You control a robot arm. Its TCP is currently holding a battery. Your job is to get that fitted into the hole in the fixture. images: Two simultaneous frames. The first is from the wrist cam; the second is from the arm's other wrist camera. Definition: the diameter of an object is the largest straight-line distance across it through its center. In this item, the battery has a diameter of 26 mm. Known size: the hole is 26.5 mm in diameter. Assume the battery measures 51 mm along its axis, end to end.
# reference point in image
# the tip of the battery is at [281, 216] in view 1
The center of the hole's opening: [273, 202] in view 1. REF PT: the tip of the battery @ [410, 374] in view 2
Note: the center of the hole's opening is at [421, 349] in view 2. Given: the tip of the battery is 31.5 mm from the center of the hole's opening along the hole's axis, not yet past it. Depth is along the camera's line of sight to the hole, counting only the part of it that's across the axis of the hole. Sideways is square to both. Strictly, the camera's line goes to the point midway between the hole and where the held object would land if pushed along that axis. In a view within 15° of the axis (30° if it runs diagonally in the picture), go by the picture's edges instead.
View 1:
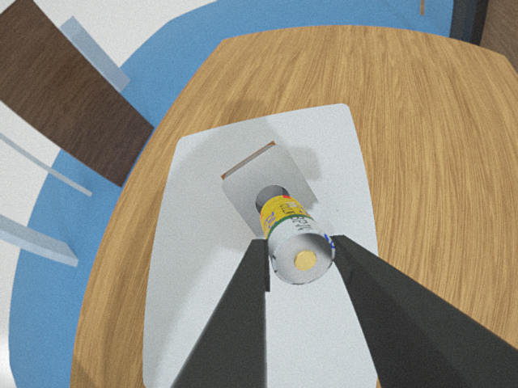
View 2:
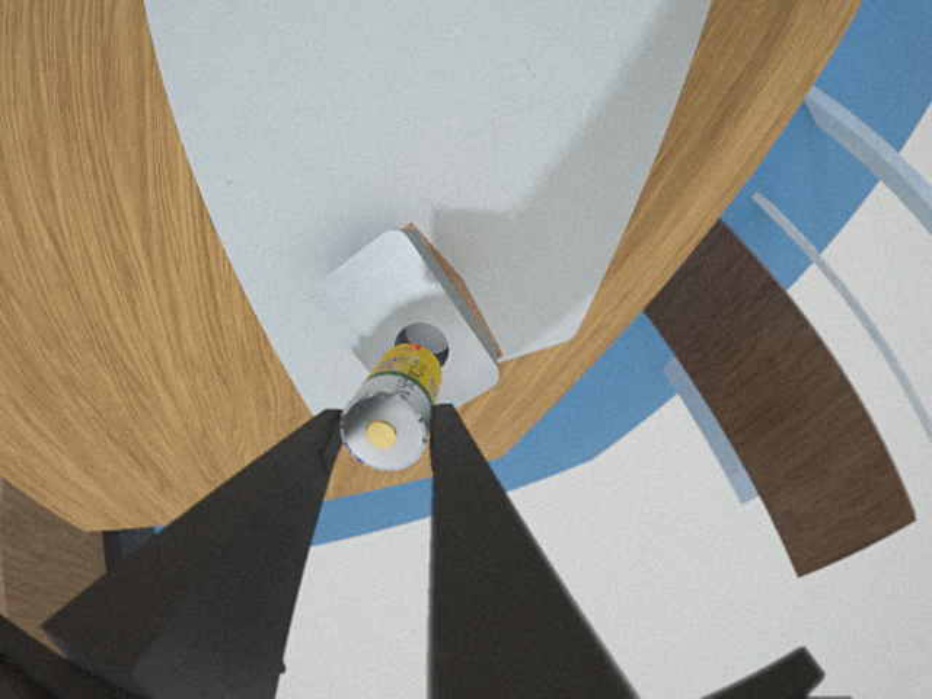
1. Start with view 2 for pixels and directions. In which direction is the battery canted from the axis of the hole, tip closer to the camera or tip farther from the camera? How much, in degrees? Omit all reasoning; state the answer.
1.6° farther
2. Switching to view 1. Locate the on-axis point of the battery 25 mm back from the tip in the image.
[291, 233]
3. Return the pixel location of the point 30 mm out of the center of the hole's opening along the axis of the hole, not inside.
[281, 215]
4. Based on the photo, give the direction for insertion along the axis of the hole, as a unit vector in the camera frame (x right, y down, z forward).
[-0.09, -0.22, 0.97]
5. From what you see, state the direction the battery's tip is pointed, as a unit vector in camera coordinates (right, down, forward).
[-0.09, -0.25, 0.96]
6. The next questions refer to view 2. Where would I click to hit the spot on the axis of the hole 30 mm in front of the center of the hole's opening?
[410, 372]
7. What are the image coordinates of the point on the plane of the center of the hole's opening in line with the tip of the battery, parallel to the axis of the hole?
[421, 350]
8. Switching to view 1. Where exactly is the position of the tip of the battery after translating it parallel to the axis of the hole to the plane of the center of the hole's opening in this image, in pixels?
[273, 202]
